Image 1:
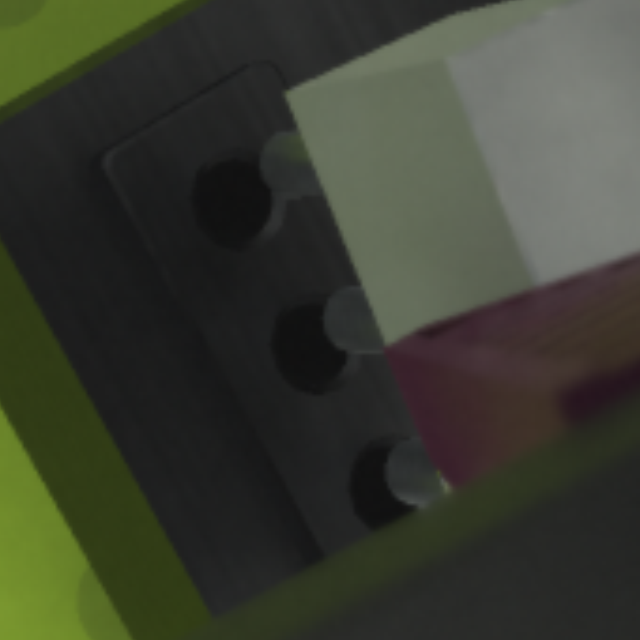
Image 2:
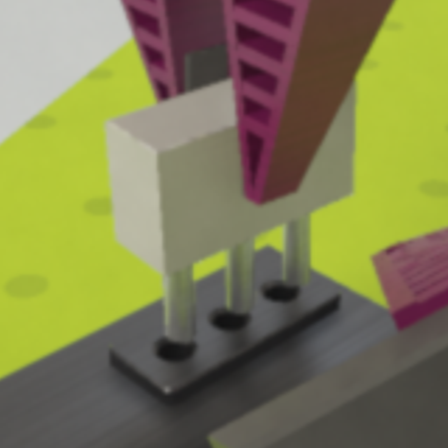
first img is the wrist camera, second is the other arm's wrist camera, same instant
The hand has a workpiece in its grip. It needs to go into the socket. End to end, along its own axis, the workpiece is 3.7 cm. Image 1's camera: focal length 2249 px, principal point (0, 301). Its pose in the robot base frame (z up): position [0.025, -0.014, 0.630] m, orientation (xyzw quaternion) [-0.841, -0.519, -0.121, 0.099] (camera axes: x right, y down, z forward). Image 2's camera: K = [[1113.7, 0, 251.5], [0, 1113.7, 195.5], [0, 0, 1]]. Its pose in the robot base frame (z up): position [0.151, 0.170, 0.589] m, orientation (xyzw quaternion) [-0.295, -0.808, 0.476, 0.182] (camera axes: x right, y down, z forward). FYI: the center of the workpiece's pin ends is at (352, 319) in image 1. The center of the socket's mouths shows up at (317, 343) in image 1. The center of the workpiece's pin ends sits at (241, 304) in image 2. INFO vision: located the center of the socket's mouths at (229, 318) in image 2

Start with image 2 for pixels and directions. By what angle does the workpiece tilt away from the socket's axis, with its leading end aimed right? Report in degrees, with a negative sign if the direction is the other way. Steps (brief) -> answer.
Leading end at (241, 304)
30 mm back along its center line: (236, 142)
If it were straight, that would be at (243, 140)
The difference has a component of 6.8 px left
At about 6.62 px/mm, that's 6.8 / 6.62 = 1.0 mm
Its tail end leans asin(1.0 / 30) = 2° that way, so its leading end points right
So: 2

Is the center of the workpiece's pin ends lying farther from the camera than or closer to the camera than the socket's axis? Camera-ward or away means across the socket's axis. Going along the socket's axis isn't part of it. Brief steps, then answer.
Image 2: leading end at (241, 304), socket at (229, 318)
Image 1: leading end at (352, 319), socket at (317, 343)
Let g be the gap along the axis, d the offset away from image 2's camera, and s the offset to the right in image 2
s ≈ 1.9 mm
In image 2 it looks 2.2 mm out along the axis: 0.82 g + 0.57 d = 2.2
In image 1 it looks 2.6 mm out along the axis: 0.44 g - 0.86 d + 0.25 s = 2.6
Solving: g = 3.2 mm, d = -0.8 mm
So: Closer

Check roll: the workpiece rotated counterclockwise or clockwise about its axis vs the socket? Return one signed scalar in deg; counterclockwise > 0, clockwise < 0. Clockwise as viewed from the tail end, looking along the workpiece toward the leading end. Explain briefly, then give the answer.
Across its leading end, its midline runs from (170, 338) to (306, 273)
Matched to the socket, that would run from (176, 342) to (300, 270)
So it's rolled about 6° clockwise
So: -6

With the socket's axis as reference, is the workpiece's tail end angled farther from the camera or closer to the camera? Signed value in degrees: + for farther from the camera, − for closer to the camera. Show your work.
If it were straight, the workpiece would be seen about 56° from end-on
It's seen about 55° from end-on
Its tail end leans 56 - 55 = 1° closer to the camera, so its leading end points farther from the camera
So: -1
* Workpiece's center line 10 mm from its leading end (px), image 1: (422, 319)
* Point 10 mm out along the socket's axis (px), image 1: (382, 340)
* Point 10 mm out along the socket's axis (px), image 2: (229, 267)
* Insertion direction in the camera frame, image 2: [-0.01, 0.88, 0.48]
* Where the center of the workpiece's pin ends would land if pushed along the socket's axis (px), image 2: (241, 321)
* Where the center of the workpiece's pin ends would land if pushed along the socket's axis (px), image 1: (332, 320)

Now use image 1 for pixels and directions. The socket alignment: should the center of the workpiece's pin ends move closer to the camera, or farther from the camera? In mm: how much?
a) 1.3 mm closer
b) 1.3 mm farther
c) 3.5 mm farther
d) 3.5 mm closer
a

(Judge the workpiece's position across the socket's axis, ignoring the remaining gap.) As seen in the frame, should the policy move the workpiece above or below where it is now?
Below
